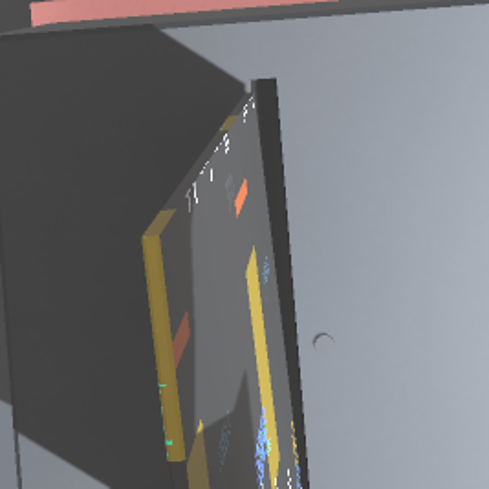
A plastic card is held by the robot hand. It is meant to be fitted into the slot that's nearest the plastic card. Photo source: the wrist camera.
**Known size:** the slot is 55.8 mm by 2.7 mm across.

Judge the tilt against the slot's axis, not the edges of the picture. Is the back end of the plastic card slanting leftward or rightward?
It slants rightward.
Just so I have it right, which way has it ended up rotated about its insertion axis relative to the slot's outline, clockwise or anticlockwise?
Anticlockwise
